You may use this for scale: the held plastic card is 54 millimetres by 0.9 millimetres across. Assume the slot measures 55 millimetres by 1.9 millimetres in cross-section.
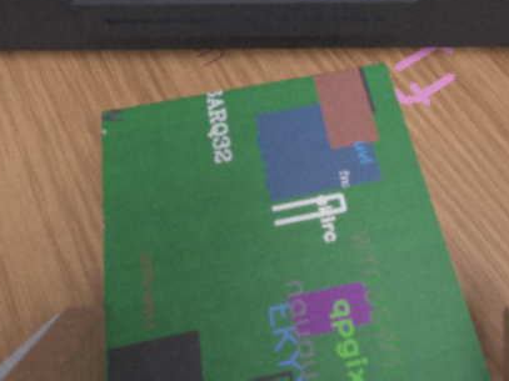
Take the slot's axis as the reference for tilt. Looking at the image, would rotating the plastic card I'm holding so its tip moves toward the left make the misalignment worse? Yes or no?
Yes

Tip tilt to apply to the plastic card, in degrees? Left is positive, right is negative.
-11°

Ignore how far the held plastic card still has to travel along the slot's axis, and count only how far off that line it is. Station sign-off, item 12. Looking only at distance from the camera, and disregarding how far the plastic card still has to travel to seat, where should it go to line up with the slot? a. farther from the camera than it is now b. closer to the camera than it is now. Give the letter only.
b

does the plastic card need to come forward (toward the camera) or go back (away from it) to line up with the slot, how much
forward, 2.1 mm

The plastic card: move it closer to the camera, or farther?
Closer

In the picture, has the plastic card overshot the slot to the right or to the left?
It has overshot to the right.

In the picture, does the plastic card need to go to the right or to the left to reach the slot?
It needs to go to the left.

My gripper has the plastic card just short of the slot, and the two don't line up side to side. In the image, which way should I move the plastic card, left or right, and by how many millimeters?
Left, 0.8 mm
